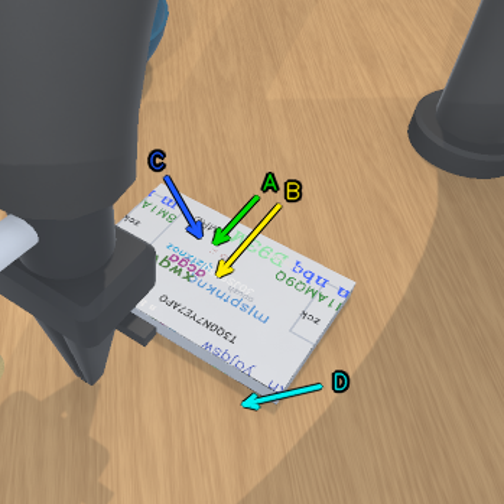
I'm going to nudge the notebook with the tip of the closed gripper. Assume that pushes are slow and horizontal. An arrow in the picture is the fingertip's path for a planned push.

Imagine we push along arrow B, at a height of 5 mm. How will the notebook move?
It slides along with almost no turn.
